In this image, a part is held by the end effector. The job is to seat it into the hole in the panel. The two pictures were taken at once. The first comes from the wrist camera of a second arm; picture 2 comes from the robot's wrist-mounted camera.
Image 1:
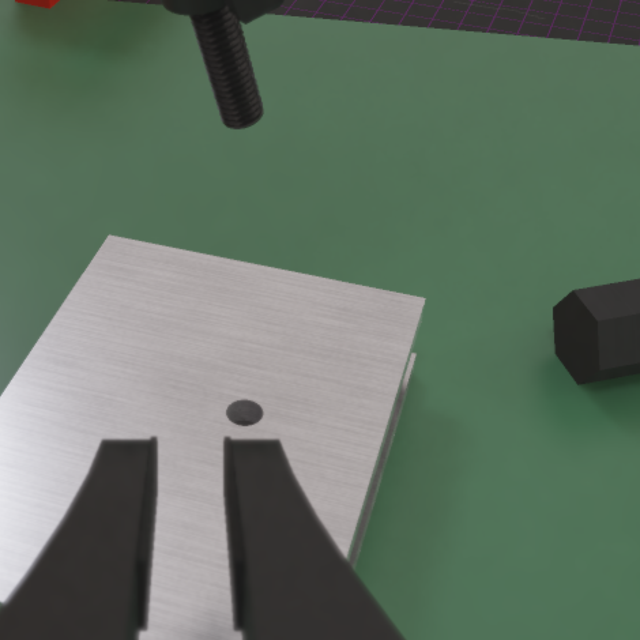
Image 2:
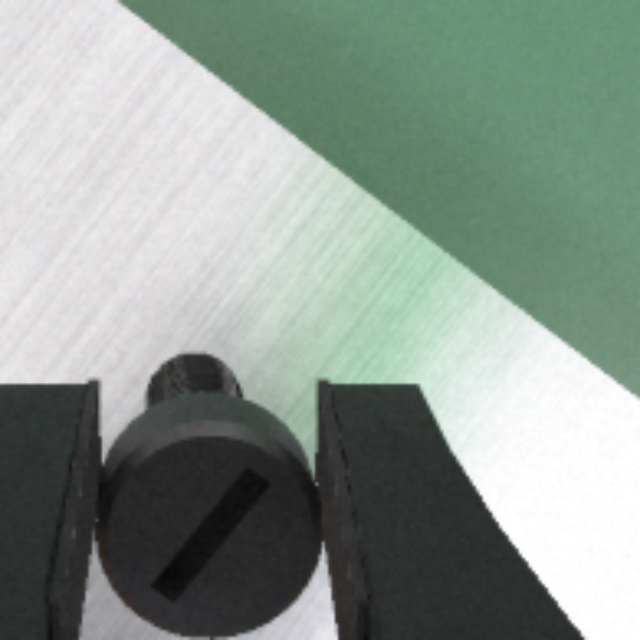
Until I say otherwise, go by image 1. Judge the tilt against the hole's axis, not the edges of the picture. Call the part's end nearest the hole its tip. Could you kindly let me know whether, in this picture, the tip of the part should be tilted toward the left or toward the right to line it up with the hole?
The tip should be tilted toward the left.
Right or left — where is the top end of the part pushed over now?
It is pushed over to the left.
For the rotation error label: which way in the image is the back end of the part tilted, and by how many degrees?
Left, 14°
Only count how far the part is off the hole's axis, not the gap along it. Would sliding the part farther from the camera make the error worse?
No
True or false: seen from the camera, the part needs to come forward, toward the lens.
False
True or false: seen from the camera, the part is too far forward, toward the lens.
True
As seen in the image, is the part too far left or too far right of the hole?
Too far left
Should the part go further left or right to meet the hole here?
right
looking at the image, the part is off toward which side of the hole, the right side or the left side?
the left side
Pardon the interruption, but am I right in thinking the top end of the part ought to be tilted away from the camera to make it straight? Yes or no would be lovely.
Yes
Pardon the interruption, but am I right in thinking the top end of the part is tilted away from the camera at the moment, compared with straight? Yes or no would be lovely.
No
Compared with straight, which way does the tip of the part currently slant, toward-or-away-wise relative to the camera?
Away from the camera
